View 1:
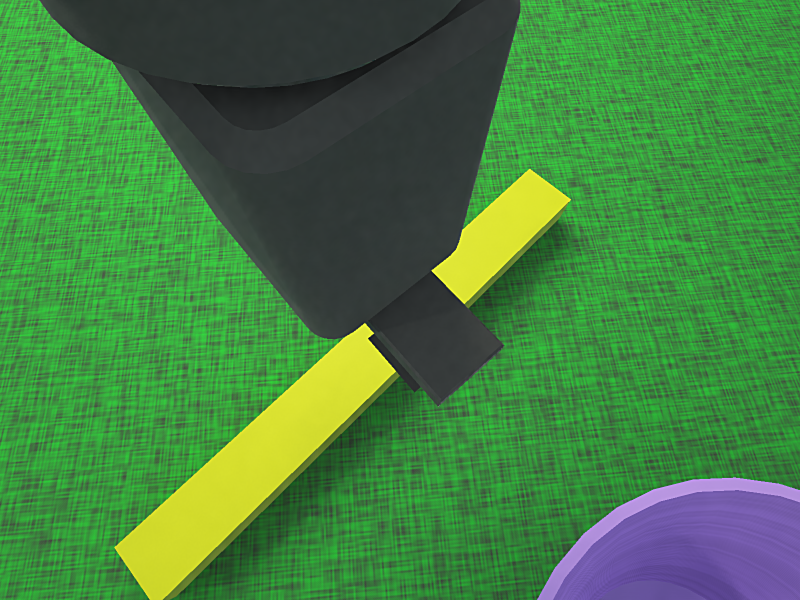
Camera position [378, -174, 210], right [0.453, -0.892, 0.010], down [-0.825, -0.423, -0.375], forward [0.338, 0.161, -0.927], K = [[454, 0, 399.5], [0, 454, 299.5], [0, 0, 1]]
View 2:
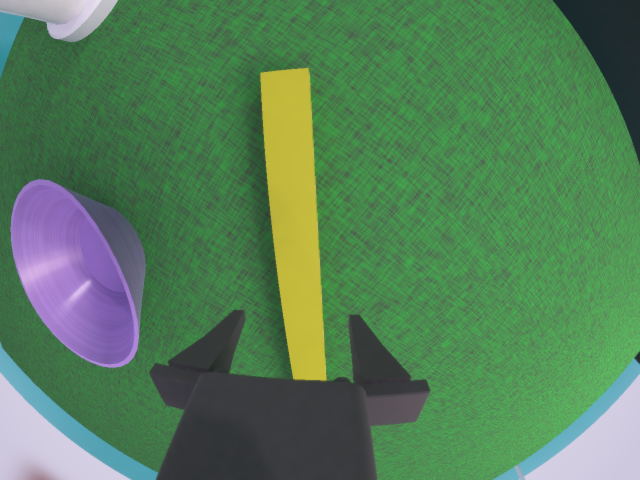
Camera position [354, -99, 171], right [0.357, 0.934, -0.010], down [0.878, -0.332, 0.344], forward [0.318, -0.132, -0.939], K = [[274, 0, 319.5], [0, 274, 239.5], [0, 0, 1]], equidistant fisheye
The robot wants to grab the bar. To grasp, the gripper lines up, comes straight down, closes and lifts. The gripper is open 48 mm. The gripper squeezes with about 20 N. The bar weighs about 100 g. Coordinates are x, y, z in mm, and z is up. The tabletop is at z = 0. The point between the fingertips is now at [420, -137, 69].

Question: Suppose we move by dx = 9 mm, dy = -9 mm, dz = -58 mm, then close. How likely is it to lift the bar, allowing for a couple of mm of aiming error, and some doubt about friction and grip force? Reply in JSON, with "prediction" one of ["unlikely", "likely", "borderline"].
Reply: {"prediction": "likely"}
